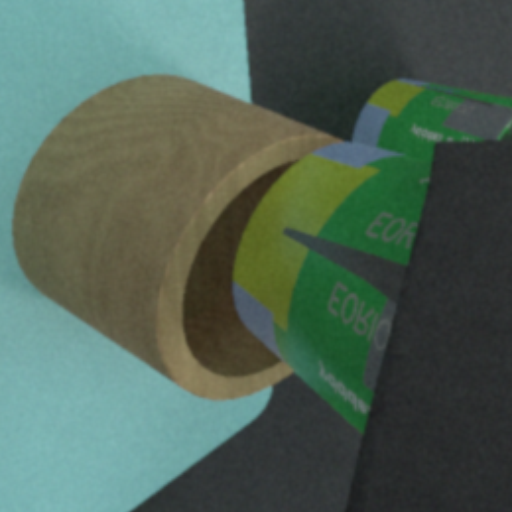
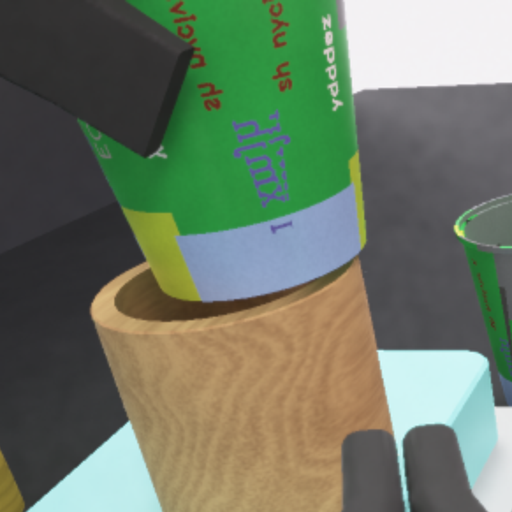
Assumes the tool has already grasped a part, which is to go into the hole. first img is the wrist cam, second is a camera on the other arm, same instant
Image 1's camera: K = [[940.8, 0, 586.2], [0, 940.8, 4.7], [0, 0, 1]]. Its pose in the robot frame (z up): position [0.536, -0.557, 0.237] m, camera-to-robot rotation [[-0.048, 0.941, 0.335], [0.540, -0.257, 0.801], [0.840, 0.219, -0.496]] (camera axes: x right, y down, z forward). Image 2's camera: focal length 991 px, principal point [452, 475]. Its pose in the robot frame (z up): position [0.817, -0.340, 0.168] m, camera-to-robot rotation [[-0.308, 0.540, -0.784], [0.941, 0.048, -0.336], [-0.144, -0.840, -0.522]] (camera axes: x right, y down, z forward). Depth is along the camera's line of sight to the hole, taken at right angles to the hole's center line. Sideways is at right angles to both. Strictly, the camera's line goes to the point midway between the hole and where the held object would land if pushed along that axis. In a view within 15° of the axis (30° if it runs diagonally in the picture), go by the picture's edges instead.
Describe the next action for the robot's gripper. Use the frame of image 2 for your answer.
Shift the part 8 mm to the left and 2 mm further from the camera. Then guide it straight in.
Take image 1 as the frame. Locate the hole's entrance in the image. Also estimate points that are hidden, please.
[281, 266]
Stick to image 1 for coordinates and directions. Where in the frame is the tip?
[320, 240]
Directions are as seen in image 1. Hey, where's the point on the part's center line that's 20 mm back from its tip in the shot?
[391, 278]
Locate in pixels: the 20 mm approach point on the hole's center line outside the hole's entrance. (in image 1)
[352, 303]
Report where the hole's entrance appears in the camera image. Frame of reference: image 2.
[225, 275]
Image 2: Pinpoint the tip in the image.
[263, 257]
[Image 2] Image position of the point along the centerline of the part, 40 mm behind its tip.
[204, 46]
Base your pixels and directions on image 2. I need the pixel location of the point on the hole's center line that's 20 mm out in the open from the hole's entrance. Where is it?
[198, 176]
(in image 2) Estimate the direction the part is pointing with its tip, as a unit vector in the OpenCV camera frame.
[0.17, 0.83, 0.53]
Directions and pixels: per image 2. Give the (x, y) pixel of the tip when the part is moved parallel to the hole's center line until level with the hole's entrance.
[266, 269]
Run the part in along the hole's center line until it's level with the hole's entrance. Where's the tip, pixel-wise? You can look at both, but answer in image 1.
[312, 236]
